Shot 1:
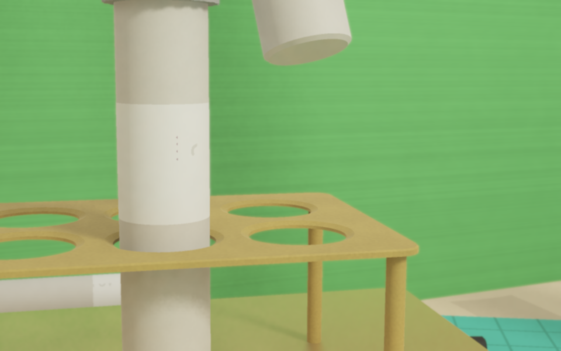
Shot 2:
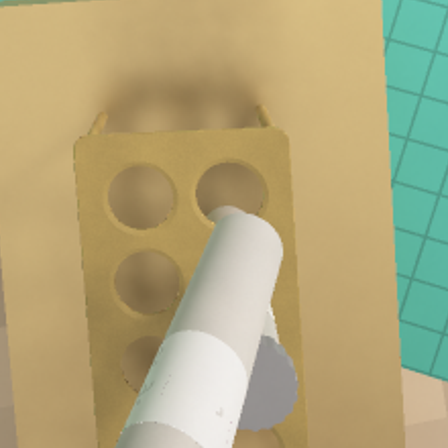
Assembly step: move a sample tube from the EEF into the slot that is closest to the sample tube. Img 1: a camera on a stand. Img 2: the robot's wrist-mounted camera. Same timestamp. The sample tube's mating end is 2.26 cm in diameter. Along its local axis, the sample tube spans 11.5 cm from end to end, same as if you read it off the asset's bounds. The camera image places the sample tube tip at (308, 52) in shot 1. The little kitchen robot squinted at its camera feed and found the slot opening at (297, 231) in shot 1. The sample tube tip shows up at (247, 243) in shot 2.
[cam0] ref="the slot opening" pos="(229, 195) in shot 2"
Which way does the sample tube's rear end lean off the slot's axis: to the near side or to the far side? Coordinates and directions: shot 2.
Far side

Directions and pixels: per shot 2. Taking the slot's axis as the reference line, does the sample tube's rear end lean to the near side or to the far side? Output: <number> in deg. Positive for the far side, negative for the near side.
7

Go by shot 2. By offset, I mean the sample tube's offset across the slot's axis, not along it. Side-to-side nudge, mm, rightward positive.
-3.1 mm

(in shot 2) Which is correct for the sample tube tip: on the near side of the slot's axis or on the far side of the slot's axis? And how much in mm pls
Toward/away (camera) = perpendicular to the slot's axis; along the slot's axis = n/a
Near side, 1.3 mm

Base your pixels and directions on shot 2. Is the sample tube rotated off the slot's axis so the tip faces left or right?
Right

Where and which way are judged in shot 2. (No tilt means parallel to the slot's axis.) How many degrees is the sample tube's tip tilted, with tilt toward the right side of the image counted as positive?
17°
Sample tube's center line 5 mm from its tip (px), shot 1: (304, 33)
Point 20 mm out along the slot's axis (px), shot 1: (298, 156)
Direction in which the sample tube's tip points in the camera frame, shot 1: [0.20, 0.97, -0.11]
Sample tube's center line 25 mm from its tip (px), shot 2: (230, 291)
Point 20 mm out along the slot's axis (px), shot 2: (232, 216)
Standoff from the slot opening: 46.6 mm
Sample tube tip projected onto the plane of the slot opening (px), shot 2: (236, 191)
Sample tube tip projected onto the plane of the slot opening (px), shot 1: (306, 234)

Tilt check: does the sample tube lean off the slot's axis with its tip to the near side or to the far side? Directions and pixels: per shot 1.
Near side

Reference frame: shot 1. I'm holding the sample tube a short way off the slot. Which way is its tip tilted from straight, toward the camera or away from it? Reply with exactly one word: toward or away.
toward

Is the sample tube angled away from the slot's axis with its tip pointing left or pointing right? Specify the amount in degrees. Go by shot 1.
Right, 12 degrees

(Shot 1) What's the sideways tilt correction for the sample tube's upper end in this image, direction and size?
Right, 12°

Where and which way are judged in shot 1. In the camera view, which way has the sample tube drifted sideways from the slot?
To the right
